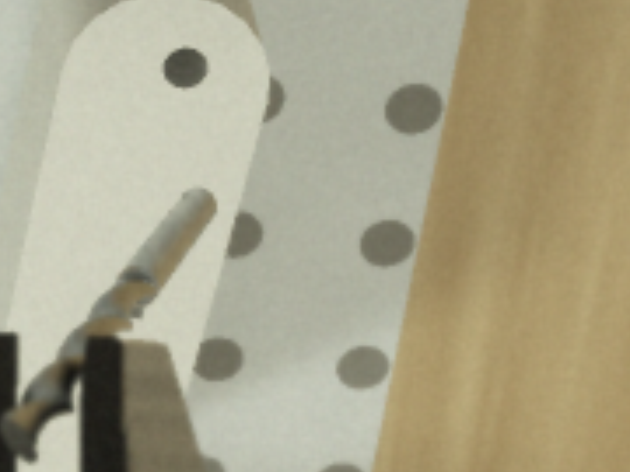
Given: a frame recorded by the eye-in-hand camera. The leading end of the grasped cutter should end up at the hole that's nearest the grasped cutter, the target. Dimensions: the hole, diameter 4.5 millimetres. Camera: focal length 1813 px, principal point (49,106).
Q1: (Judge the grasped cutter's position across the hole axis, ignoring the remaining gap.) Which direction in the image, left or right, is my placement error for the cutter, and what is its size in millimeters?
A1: Left, 1 mm

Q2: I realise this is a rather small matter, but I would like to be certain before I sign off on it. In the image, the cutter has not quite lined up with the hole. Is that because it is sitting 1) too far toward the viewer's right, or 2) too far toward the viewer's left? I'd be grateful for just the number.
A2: 2

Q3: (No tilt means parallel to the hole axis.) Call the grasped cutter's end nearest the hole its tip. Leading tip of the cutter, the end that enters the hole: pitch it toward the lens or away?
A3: Toward the lens

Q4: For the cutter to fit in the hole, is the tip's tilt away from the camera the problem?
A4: Yes

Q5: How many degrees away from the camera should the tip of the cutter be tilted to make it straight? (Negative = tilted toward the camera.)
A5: -19°

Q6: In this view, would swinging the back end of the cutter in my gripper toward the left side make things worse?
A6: Yes

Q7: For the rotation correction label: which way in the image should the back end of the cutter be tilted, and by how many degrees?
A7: Right, 13°
